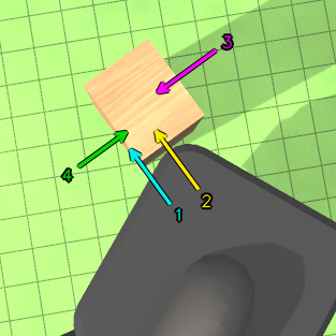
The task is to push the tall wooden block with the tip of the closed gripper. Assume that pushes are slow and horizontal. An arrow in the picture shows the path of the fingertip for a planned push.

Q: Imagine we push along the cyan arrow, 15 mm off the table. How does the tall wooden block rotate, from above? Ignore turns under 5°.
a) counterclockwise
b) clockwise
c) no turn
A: b

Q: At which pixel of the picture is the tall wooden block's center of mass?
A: (144, 110)

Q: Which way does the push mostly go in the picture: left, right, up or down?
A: up

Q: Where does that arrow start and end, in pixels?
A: From (169, 203) to (131, 150)
